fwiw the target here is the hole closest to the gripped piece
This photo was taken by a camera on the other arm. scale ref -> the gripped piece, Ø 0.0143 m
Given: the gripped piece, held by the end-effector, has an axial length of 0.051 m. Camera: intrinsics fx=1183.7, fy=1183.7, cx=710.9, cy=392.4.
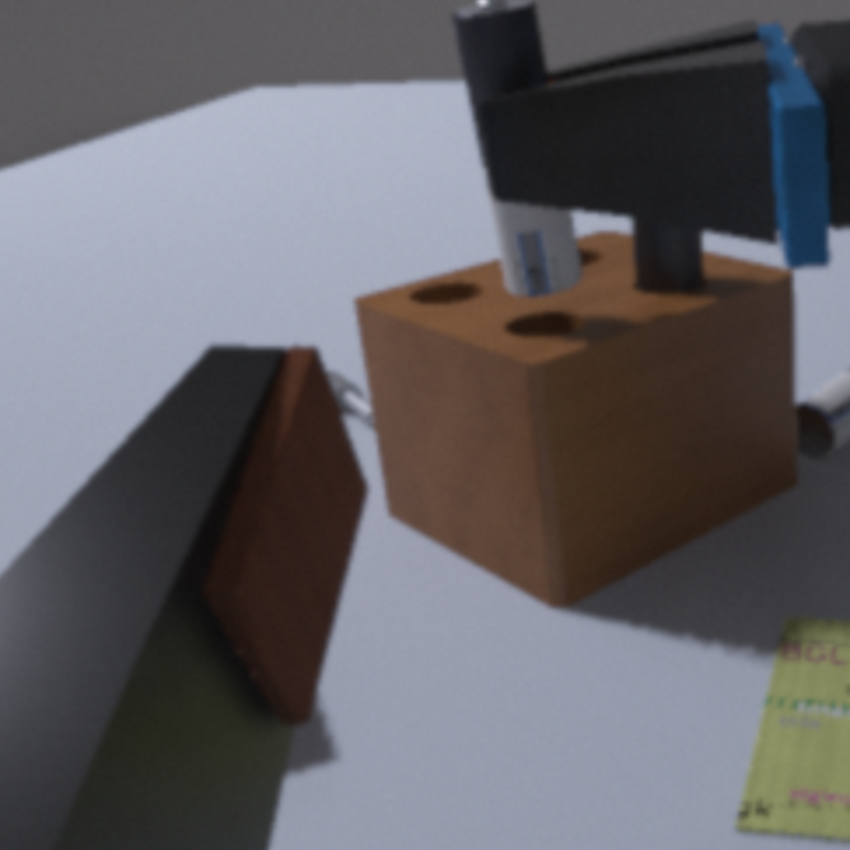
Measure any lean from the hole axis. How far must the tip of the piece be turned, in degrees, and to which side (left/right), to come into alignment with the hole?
5 degrees, left
